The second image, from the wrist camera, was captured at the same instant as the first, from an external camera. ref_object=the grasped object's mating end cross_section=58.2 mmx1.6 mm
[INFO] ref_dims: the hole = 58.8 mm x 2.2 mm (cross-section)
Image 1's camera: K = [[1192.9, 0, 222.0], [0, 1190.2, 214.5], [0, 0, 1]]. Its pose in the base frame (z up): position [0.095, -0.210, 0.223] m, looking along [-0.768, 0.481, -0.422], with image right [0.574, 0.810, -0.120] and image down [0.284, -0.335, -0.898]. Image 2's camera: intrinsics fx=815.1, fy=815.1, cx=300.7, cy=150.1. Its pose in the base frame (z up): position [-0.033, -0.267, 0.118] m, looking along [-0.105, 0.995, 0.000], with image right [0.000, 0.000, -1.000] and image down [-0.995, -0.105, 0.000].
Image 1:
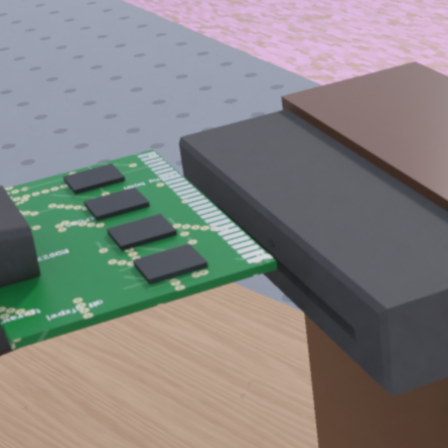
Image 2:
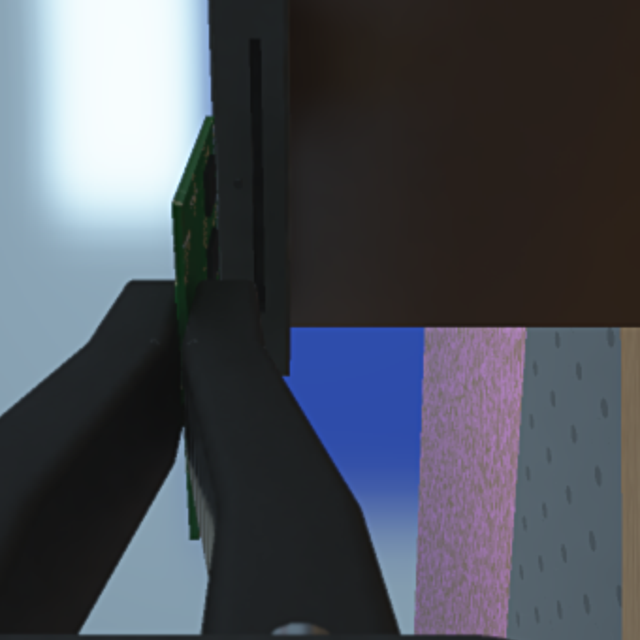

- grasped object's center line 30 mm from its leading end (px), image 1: (47, 247)
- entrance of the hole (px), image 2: (257, 183)
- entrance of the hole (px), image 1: (274, 261)
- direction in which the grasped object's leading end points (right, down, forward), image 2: [0.00, -0.32, 0.95]
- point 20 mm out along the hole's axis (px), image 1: (168, 294)
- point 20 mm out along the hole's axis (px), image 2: (252, 224)
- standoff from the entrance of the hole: 6.1 mm
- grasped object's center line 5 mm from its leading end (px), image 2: (212, 267)
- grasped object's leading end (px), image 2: (215, 256)
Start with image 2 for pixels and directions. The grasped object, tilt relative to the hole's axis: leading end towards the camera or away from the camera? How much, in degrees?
0 deg
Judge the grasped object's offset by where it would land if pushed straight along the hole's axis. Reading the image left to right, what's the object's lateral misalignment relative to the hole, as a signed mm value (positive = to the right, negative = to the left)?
-5.7 mm
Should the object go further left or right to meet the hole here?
right
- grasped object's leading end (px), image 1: (208, 202)
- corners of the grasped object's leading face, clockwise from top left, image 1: (155, 150), (274, 258), (275, 266), (156, 157)
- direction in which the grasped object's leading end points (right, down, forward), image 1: [0.92, -0.26, 0.30]
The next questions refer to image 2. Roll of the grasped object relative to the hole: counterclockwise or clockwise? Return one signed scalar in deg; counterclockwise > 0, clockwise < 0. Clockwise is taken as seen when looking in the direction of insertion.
0
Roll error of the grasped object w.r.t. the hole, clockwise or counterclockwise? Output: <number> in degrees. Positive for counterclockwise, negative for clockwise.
0
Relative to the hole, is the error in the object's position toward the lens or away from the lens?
Away from the lens
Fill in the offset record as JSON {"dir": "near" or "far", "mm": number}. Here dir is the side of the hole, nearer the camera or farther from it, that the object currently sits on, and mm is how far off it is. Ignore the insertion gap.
{"dir": "far", "mm": 14.4}
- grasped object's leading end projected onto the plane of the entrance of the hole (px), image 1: (239, 193)
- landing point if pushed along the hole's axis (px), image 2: (218, 242)
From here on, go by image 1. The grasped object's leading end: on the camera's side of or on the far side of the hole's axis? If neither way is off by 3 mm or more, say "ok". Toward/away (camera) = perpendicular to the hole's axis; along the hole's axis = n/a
far side
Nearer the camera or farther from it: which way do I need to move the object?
Nearer the camera.
